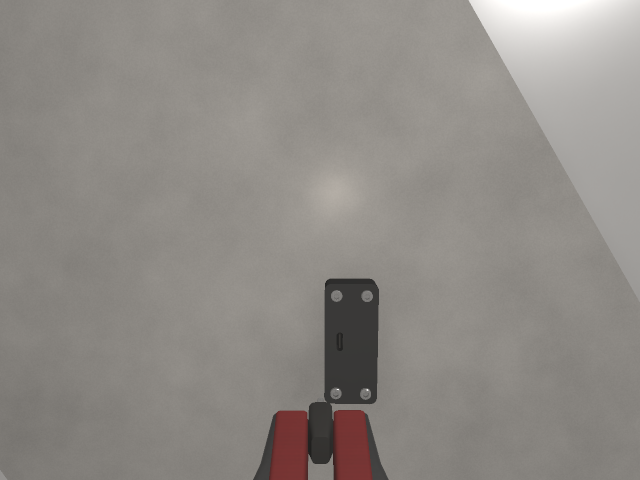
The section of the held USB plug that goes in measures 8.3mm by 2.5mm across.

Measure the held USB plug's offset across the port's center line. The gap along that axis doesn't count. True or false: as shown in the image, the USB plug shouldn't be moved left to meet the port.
True
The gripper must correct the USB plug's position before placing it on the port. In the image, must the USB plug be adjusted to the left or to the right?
To the right
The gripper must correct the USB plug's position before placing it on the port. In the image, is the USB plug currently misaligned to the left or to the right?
To the left
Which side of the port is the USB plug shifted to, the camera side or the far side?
The far side, 7.8 mm.
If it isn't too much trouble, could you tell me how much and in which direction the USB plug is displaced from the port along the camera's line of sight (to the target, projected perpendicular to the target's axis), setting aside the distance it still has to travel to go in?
7.8 mm away from the camera
